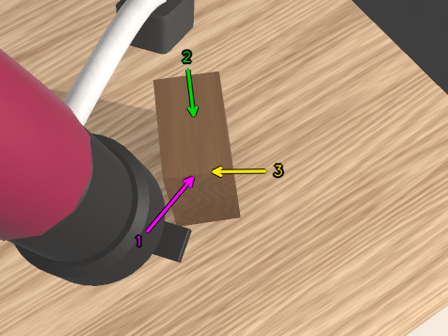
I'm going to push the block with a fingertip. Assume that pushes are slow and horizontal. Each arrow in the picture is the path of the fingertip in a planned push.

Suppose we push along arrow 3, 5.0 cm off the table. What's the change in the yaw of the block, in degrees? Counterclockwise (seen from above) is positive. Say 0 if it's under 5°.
-23
